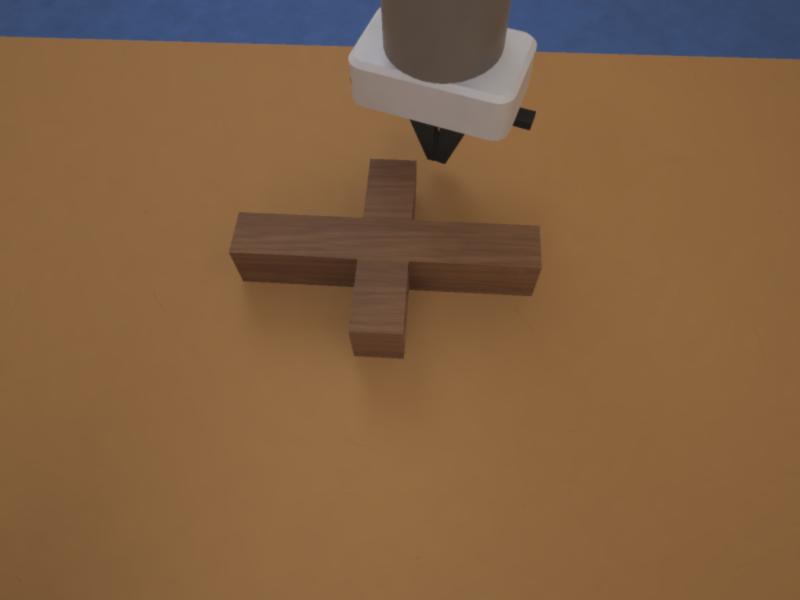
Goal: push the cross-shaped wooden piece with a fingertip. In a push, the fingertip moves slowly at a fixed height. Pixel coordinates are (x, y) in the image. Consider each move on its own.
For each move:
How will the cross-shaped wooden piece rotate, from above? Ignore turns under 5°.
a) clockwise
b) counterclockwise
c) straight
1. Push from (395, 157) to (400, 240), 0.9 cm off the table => a
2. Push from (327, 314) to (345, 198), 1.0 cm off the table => a
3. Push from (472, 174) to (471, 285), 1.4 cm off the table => a
